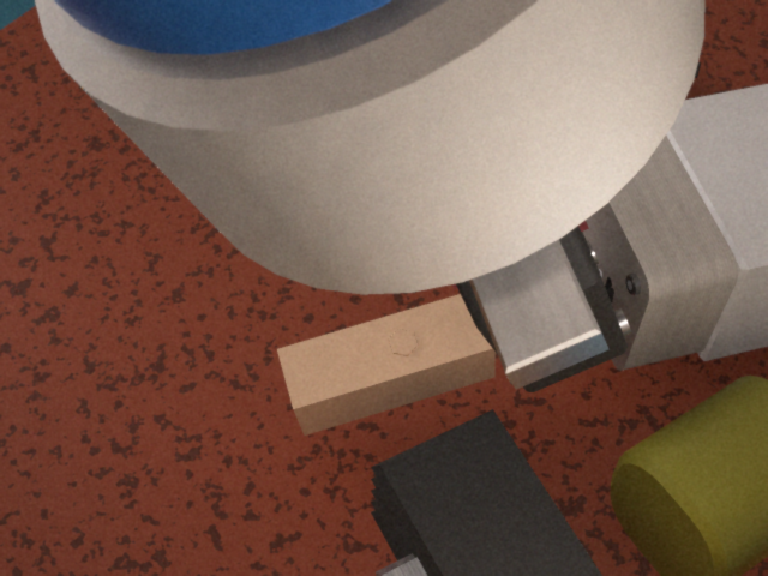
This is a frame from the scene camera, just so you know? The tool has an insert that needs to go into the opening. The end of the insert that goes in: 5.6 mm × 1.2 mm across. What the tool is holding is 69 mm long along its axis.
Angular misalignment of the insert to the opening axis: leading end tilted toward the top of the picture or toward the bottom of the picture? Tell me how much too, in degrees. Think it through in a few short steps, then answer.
Leading end at [612, 295]
50 mm back along its center line: [381, 365]
If it were straight, that would be at [379, 347]
The difference has a component of 18.0 px toward the bottom of the picture
At about 4.96 px/mm, that's 18.0 / 4.96 = 3.6 mm
Its tail end leans asin(3.6 / 50) = 4° that way, so its leading end points toward the top of the picture
=> Up, 4°
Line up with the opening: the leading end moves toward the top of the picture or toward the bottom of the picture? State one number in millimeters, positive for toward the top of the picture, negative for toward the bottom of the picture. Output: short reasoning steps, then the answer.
Leading end at [612, 295], opening at [607, 288]
Gap along the axis ≈ 0.6 mm
Pushed straight in, it lands at [615, 294]
Its miss has a component of 7.9 px toward the bottom of the picture
Scale that way ≈ 4.79 px/mm
Offset = 7.9 / 4.79 = 1.6 mm
=> 1.6
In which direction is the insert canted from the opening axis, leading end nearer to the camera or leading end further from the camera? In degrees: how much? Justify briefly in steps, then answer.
If it were straight, the insert would be seen about 69° from end-on
It's seen about 75° from end-on
Its tail end leans 75 - 69 = 6° further from the camera, so its leading end points nearer to the camera
=> Nearer, 6°
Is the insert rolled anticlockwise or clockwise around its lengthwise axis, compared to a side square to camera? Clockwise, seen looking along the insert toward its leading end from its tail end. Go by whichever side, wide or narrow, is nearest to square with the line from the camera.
Anticlockwise
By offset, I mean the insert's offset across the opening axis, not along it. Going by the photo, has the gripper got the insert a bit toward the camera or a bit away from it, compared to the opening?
A bit toward the camera, 3.4 mm.
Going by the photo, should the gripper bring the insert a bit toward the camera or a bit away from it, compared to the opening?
A bit away from the camera, 3.4 mm.
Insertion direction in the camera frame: [0.96, -0.21, 0.16]
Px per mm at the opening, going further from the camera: 1.7
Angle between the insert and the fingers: 75°
